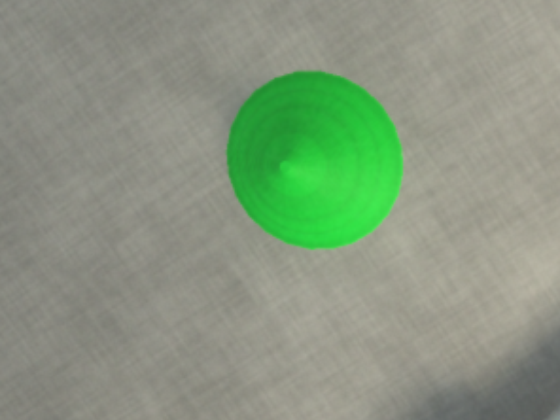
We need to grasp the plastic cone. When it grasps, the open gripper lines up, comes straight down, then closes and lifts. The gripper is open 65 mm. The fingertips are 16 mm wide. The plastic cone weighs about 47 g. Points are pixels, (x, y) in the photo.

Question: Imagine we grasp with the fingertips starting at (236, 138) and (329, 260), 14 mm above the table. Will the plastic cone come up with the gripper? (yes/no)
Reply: no
